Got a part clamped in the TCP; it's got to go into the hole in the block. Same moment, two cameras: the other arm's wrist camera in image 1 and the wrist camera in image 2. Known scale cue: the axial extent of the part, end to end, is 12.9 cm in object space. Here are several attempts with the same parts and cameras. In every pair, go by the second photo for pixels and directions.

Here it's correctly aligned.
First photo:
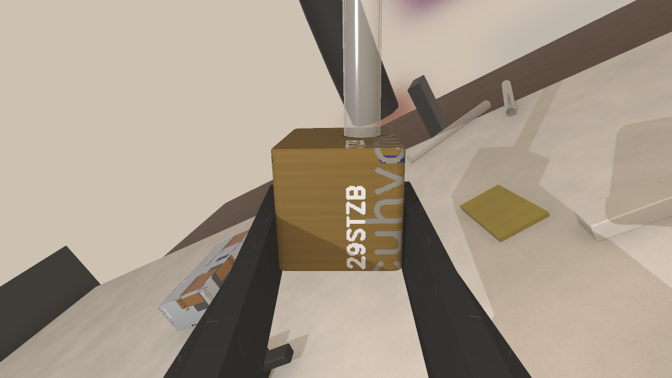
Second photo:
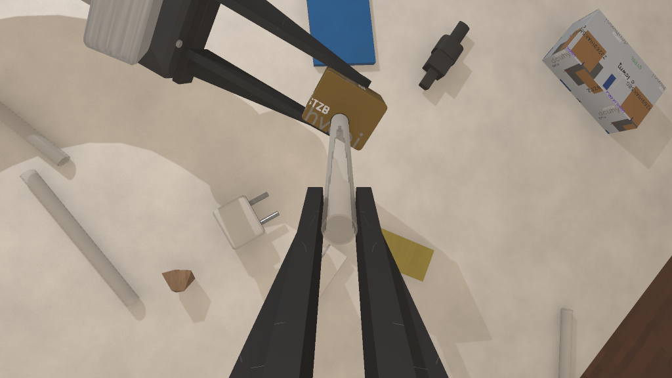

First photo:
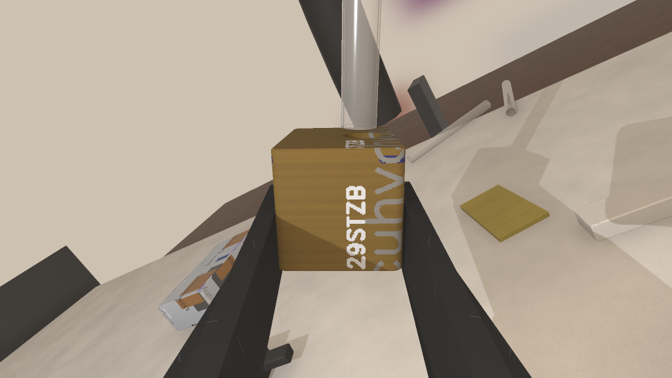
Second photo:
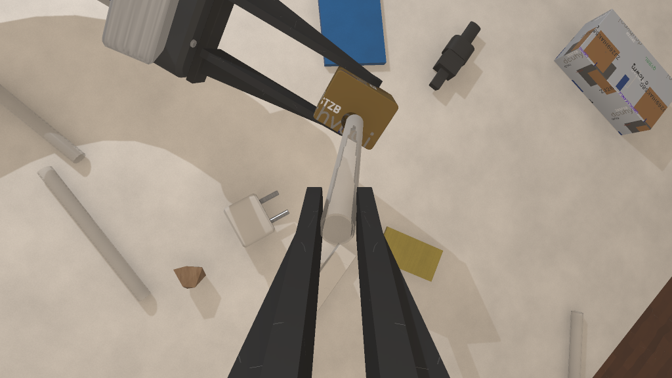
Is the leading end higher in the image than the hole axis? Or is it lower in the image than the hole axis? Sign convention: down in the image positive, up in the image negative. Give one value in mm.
0
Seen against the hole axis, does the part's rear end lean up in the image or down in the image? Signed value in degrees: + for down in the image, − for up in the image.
0

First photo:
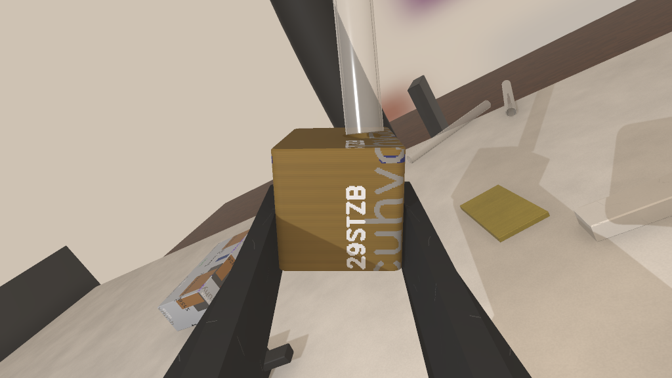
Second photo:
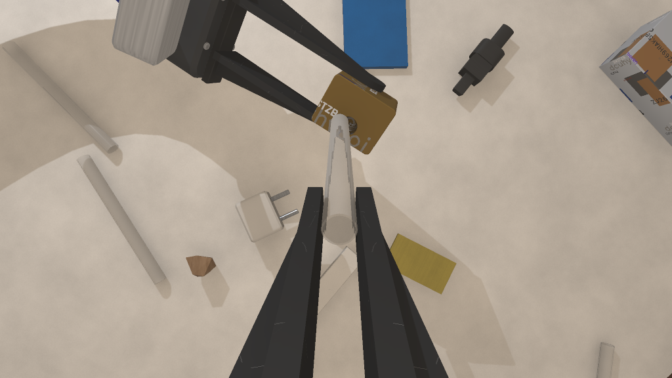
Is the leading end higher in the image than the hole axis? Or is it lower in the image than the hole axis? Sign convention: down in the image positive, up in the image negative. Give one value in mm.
-2
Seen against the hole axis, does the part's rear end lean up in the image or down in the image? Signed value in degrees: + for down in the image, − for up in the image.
0

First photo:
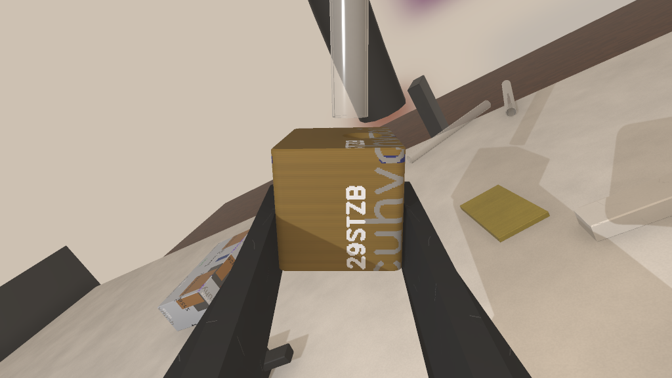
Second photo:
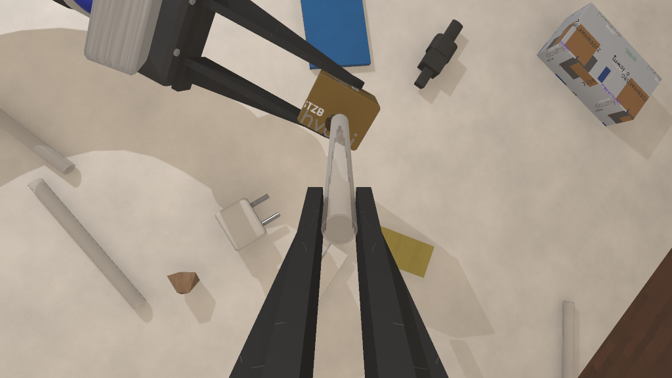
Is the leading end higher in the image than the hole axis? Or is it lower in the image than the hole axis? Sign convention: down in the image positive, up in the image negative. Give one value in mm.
-2
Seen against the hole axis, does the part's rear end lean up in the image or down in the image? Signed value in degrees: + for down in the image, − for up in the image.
0

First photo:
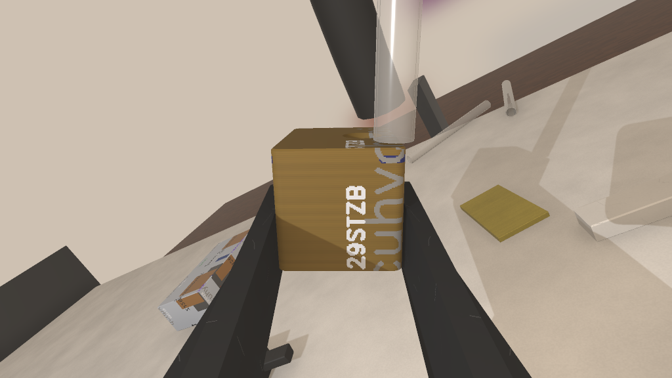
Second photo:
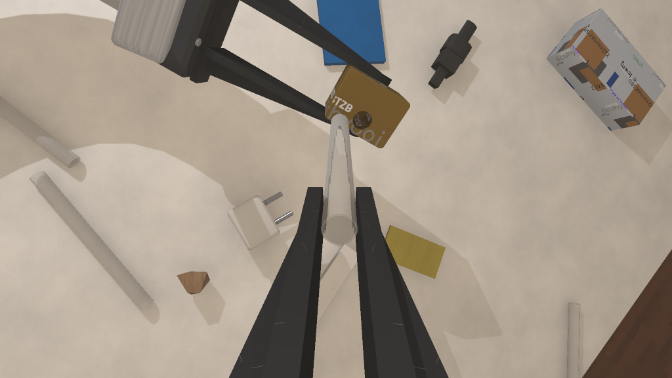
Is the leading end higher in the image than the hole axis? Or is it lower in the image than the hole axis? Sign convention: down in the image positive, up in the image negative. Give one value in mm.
1
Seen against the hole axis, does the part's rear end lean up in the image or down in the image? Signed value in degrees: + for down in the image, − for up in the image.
0

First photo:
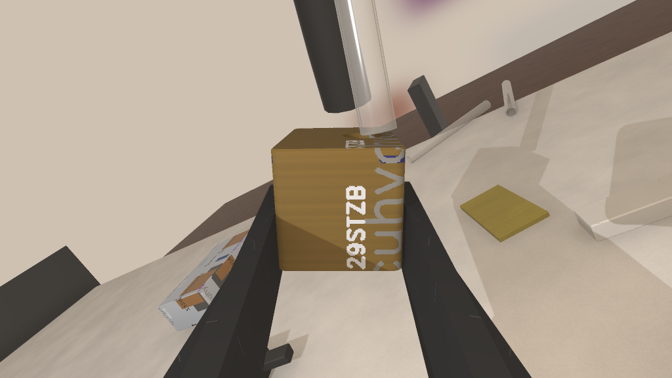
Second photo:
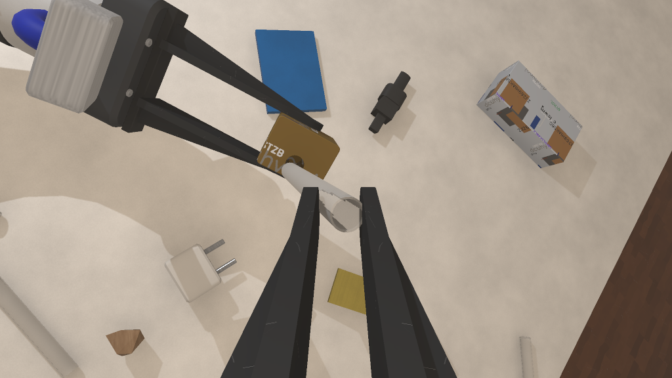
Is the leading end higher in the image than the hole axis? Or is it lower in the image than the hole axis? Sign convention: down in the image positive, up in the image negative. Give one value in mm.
4
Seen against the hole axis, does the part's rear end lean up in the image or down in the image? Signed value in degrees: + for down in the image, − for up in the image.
-8
